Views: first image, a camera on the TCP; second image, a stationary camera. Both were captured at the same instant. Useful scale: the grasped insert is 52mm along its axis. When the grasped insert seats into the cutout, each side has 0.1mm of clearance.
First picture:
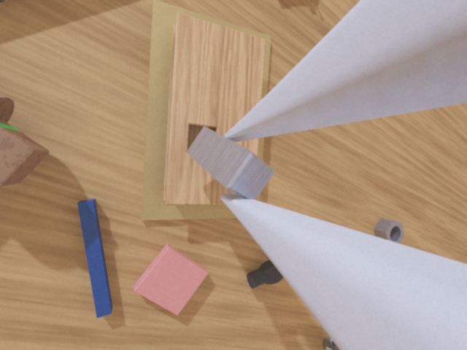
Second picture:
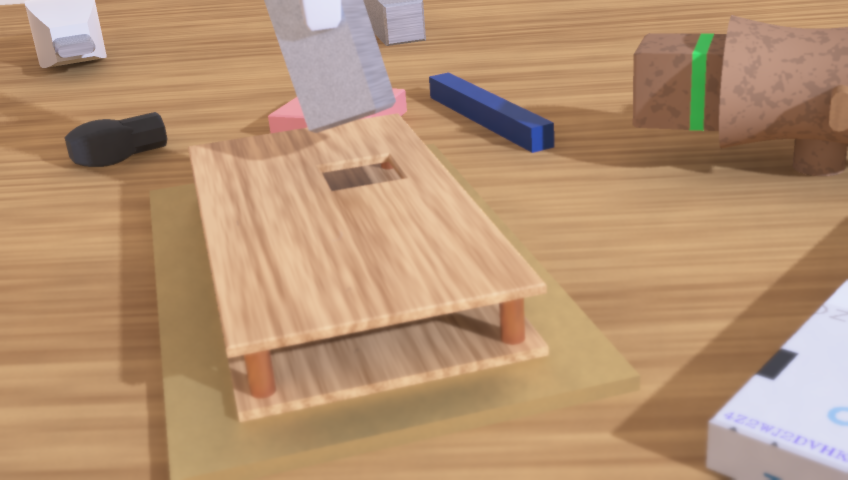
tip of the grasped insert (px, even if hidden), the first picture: (206, 146)
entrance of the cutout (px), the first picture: (202, 140)
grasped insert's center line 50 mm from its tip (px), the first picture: (250, 178)
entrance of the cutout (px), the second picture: (360, 171)
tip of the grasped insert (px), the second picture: (355, 119)
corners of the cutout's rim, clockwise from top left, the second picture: (318, 165), (387, 153), (405, 177), (331, 190)
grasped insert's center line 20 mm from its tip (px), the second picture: (329, 44)
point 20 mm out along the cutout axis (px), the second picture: (352, 96)
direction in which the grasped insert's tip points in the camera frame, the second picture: [0.31, 0.94, 0.15]
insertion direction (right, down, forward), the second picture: [0.08, 0.90, 0.42]
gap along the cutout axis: 12.2 mm
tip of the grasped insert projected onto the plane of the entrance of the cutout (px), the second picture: (359, 164)
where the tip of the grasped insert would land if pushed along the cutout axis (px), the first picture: (200, 147)
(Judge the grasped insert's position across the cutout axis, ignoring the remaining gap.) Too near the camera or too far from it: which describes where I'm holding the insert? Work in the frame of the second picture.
Too far from it.
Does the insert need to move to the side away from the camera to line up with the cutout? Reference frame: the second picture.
No
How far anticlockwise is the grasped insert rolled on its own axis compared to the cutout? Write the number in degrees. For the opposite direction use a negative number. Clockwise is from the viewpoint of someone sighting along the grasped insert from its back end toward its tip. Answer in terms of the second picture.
-27.1
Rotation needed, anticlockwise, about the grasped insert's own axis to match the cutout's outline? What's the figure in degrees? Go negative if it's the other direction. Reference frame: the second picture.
+27.1
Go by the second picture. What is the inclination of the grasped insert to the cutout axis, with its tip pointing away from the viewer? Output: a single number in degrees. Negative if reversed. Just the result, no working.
-16.9
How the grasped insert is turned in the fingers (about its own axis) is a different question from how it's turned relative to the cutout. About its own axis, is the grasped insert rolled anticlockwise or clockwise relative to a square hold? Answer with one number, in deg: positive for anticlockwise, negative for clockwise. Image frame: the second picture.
-25.5
